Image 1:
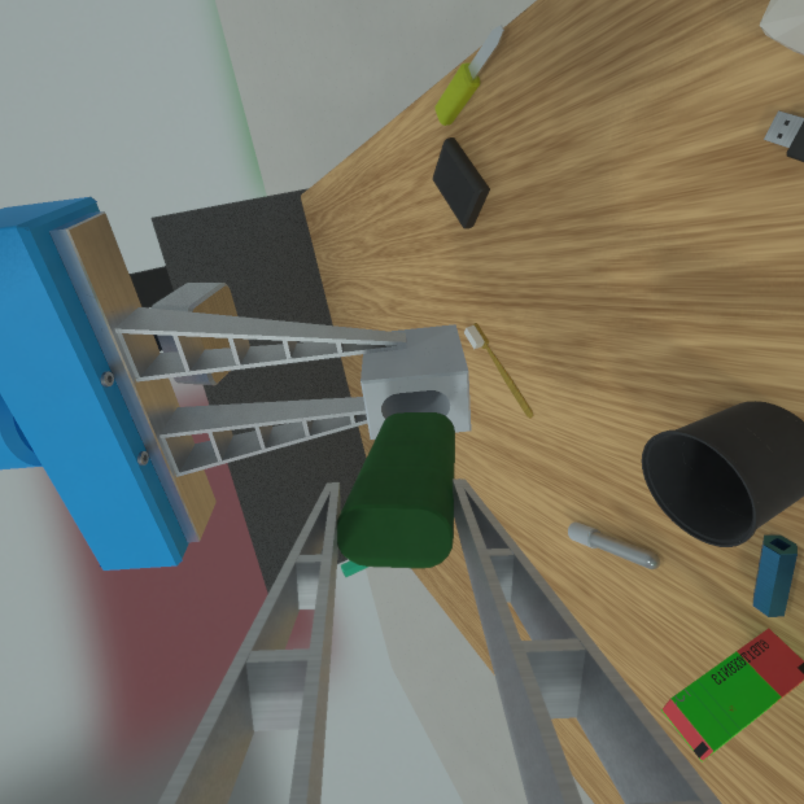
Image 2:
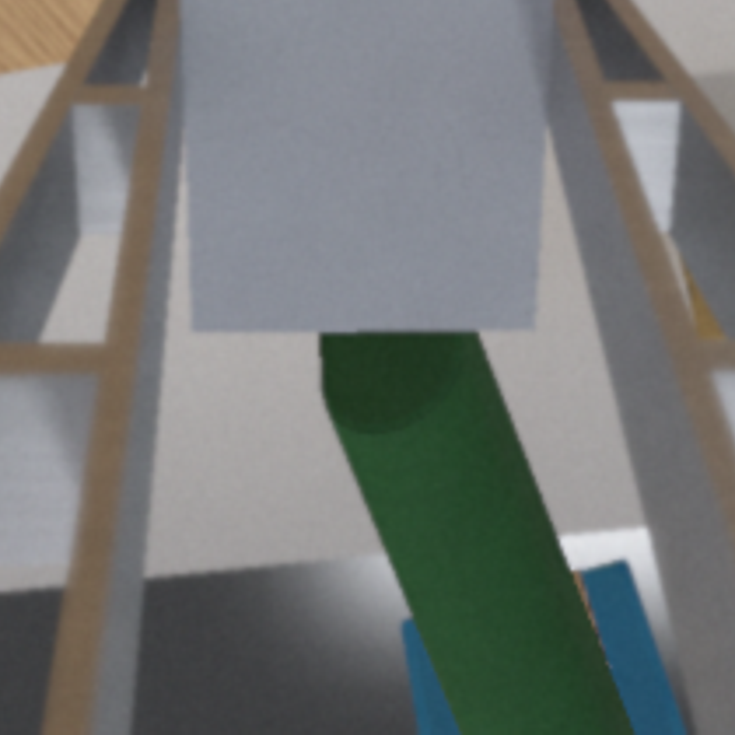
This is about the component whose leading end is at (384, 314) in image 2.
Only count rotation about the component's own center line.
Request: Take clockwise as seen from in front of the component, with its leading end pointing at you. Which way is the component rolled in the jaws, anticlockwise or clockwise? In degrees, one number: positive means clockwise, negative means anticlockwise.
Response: 3
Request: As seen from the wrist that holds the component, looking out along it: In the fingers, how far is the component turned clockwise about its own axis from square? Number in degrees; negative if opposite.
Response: -3
